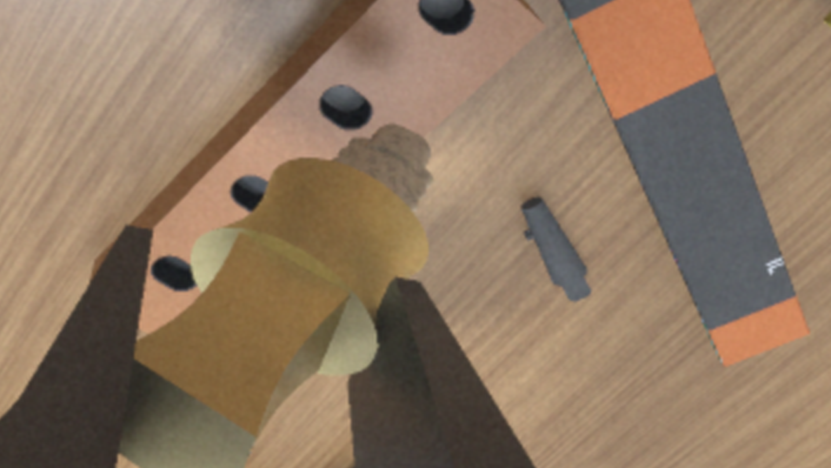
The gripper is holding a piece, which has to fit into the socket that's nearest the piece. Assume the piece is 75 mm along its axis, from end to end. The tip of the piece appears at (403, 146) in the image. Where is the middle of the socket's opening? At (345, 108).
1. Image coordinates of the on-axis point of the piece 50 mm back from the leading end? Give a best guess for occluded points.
(283, 296)
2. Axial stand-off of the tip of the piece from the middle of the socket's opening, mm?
22.5 mm
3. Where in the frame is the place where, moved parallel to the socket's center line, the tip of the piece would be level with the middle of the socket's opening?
(384, 84)
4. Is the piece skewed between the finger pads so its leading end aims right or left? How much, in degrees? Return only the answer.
Right, 29 degrees
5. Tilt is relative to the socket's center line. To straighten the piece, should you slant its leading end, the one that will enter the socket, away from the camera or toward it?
toward
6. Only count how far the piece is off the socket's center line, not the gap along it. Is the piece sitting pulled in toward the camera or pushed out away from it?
Pulled in toward the camera, 3.2 mm.
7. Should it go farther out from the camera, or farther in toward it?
Farther out from the camera, 3.2 mm.
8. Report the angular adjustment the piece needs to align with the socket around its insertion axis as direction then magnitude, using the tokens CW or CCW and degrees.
CW 25
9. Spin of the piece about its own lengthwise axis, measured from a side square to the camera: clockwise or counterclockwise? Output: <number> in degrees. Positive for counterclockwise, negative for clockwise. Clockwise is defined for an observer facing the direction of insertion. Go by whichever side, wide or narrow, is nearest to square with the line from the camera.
14
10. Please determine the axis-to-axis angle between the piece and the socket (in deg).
29 degrees
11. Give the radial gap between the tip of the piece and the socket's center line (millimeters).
9.3 mm
